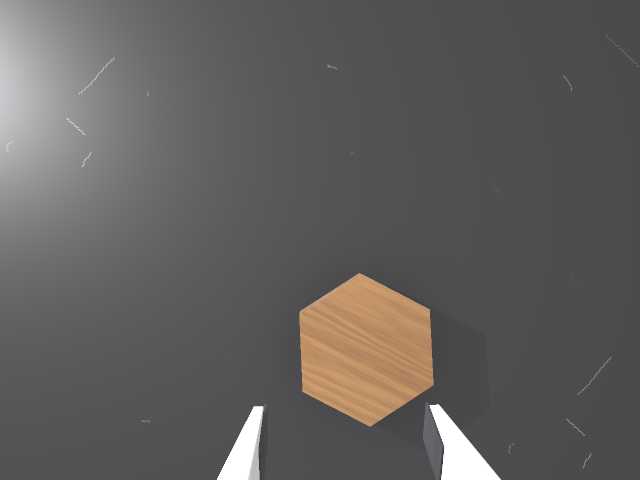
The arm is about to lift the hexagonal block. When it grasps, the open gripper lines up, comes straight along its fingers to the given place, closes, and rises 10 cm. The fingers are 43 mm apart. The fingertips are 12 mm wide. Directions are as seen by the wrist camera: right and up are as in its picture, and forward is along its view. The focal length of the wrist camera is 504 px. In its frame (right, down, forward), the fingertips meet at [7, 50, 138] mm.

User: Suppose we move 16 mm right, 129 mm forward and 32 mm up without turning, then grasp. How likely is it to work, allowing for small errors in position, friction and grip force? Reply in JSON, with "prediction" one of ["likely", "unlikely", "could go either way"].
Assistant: {"prediction": "unlikely"}
